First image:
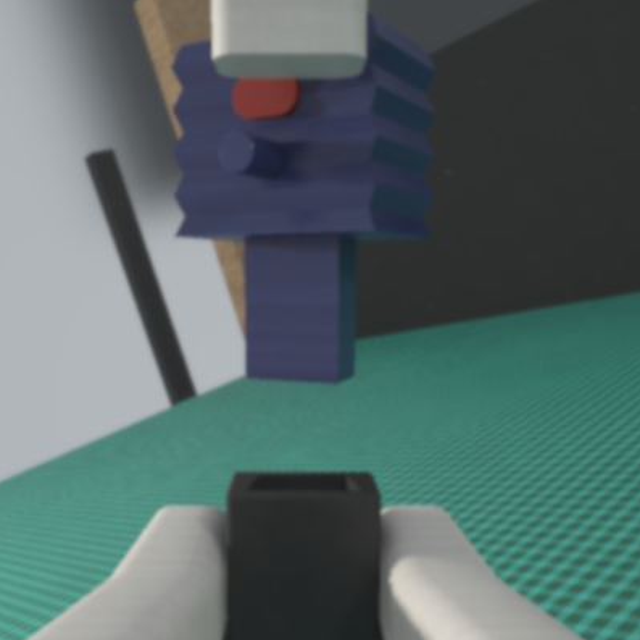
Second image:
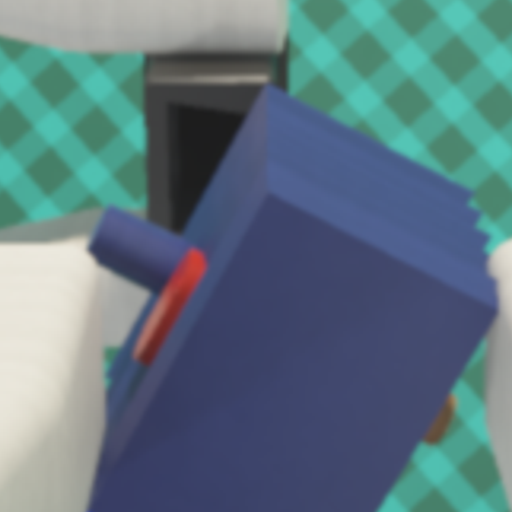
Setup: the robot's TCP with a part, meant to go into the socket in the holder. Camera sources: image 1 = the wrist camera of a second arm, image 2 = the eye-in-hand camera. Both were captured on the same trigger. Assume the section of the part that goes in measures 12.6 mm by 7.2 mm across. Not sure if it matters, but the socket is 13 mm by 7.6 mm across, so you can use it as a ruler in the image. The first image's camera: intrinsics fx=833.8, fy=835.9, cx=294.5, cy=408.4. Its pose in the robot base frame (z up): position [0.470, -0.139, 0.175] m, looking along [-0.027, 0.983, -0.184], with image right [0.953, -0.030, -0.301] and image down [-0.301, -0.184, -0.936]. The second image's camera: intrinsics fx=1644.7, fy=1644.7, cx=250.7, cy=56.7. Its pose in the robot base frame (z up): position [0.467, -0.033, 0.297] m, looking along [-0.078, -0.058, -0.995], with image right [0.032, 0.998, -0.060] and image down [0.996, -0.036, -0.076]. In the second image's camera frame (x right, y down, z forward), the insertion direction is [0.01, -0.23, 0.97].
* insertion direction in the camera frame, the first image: [0.00, 0.99, 0.15]
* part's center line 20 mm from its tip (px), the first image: (305, 210)
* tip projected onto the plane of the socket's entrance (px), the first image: (304, 469)
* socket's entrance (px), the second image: (210, 170)
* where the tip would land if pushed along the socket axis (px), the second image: (283, 172)
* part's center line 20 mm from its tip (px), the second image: (287, 301)
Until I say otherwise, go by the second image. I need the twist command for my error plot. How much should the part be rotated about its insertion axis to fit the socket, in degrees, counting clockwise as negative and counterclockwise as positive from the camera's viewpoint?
29.2°
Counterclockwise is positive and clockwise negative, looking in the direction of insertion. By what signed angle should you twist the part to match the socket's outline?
+29.2°
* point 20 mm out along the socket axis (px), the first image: (303, 308)
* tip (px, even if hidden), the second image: (284, 212)
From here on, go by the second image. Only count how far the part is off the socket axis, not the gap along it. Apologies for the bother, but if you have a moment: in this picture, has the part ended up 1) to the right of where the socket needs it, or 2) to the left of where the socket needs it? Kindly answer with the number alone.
1
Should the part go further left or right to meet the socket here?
left
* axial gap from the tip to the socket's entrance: 11.4 mm
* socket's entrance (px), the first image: (302, 482)
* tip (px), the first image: (304, 378)
